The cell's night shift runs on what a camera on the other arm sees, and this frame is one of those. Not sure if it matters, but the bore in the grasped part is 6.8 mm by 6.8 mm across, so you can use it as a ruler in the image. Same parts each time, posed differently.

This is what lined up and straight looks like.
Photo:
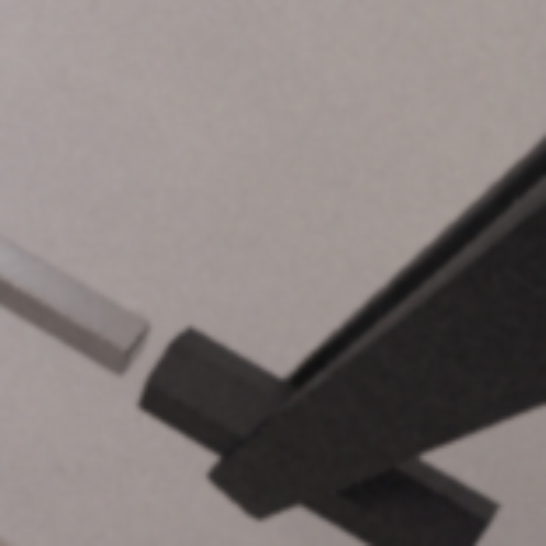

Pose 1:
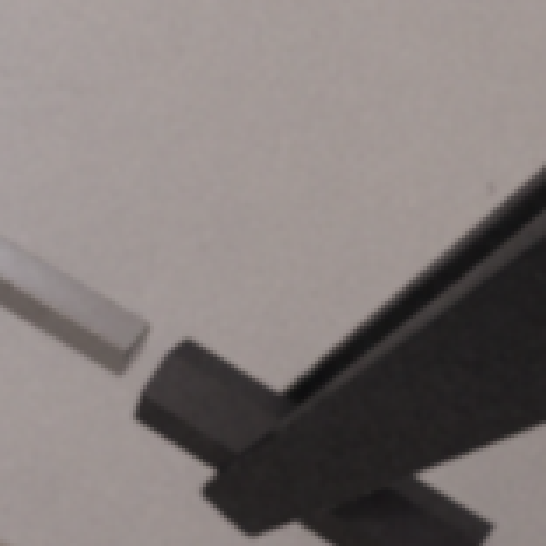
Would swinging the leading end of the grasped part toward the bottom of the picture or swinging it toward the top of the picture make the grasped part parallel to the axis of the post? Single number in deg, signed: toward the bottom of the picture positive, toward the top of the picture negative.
1.4
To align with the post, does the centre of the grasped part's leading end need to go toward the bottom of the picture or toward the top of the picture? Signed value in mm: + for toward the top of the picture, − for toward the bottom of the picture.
1
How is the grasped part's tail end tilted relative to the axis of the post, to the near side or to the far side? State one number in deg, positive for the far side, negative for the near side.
-1.0

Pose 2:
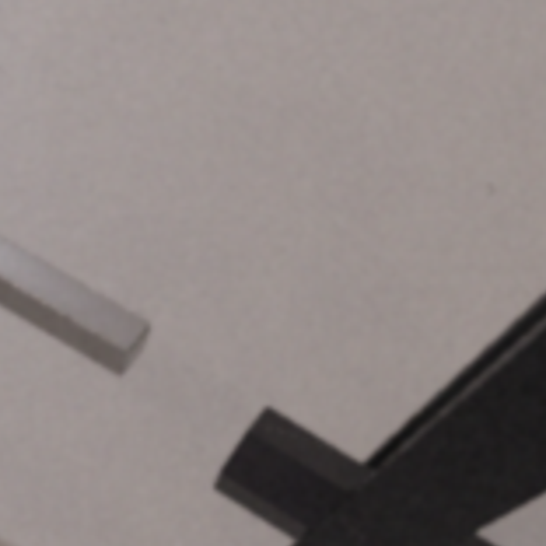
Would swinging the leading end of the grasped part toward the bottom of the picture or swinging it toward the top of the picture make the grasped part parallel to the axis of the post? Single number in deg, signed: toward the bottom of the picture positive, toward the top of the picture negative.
1.3
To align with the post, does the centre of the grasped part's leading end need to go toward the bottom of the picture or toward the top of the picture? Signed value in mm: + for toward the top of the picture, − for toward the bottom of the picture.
4
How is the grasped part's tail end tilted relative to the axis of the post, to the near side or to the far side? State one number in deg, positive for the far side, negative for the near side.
2.2

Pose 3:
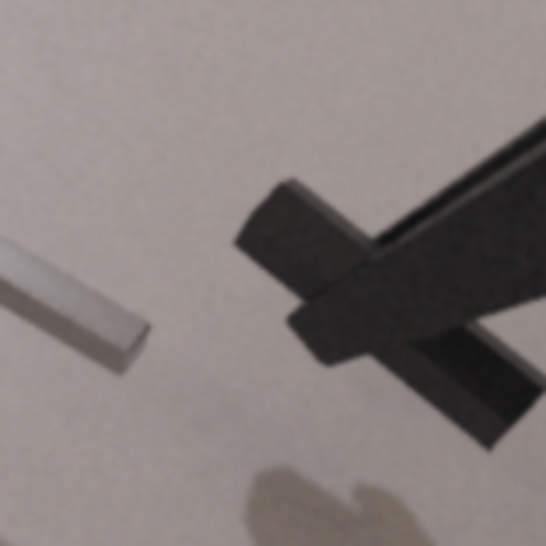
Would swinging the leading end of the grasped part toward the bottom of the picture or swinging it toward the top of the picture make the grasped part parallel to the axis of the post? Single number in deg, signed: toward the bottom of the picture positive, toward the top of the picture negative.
9.5
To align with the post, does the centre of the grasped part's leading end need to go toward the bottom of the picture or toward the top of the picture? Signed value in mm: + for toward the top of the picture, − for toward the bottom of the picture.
-25
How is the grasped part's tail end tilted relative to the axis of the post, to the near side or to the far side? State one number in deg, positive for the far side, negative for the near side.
0.3

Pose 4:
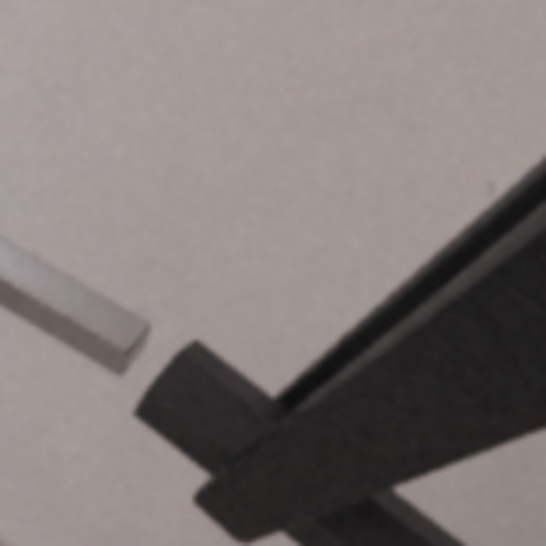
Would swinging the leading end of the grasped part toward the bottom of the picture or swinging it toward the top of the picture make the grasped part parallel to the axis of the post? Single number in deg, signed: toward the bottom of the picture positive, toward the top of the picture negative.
7.3
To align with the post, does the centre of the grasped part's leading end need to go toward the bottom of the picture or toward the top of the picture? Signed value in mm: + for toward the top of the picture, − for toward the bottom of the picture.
1
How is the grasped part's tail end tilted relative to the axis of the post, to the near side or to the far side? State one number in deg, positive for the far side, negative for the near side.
2.7

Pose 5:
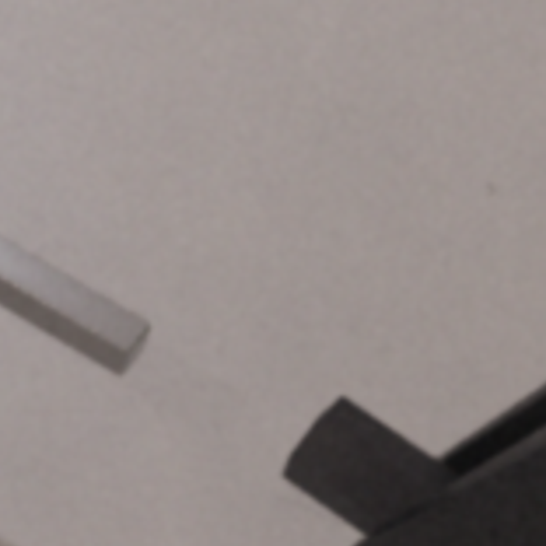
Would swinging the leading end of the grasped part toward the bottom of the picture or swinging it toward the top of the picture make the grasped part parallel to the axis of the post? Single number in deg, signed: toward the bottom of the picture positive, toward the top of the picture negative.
4.6
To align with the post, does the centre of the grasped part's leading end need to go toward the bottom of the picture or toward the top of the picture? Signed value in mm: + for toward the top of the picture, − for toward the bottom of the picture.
-2
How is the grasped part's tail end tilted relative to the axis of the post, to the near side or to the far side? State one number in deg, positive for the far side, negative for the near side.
-2.8

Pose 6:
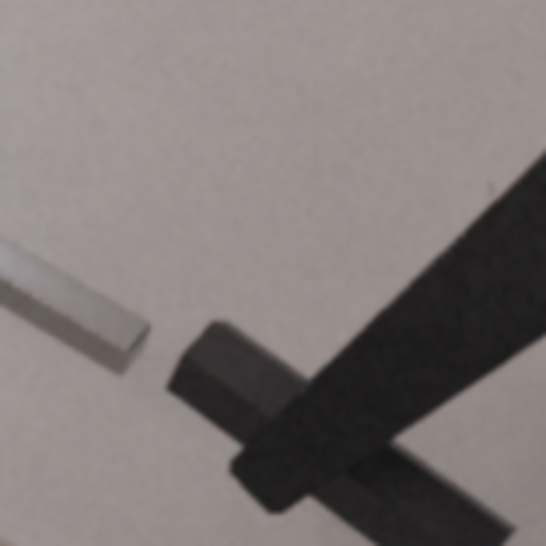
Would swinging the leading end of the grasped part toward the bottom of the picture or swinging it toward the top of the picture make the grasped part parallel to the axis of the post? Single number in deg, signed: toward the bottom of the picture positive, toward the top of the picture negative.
5.7
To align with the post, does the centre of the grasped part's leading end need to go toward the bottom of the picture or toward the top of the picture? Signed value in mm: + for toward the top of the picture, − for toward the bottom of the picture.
-4
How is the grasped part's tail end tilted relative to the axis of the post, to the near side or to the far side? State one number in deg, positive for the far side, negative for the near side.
-4.2

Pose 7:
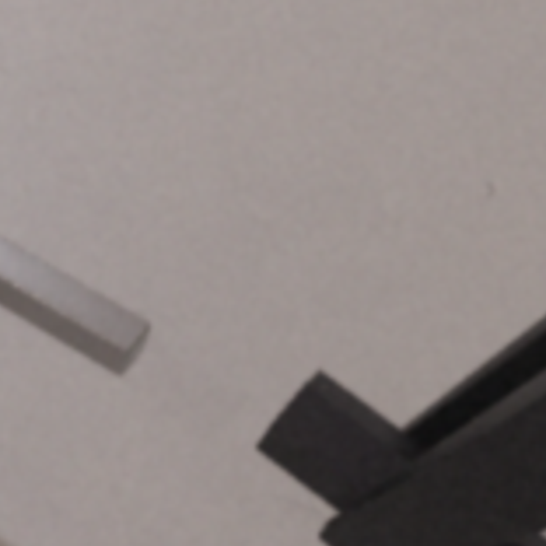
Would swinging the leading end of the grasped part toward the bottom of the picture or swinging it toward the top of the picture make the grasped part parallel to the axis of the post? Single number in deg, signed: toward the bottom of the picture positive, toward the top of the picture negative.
6.8
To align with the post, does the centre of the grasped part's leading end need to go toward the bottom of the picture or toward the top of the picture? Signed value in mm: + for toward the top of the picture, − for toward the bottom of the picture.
-3
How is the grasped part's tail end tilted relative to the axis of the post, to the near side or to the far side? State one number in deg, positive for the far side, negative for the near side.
2.2
